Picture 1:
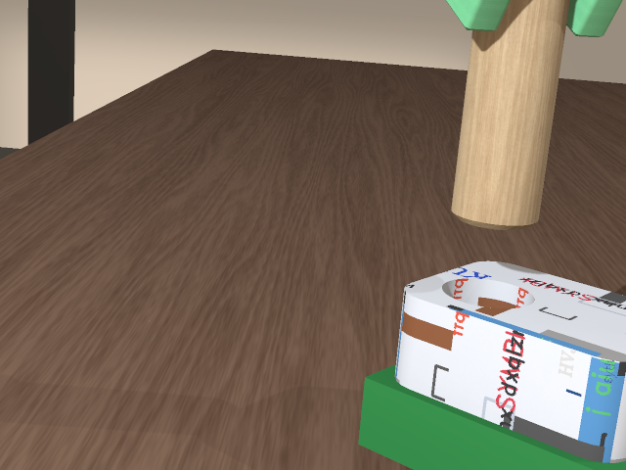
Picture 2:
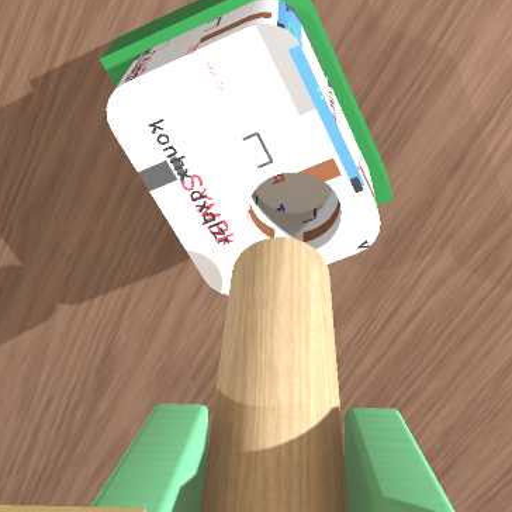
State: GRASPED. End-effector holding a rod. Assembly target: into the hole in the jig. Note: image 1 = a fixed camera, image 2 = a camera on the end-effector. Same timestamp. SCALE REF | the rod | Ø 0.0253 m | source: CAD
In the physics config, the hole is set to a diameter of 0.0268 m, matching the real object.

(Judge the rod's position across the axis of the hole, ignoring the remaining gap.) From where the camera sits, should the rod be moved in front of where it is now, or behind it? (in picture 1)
in front
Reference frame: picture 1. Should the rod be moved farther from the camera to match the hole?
No
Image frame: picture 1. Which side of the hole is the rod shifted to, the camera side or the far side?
The far side, 7.3 mm.
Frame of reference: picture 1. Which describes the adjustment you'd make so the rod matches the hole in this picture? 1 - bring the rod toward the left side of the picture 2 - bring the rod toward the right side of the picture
2
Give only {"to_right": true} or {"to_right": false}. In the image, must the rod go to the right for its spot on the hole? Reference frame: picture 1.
{"to_right": true}
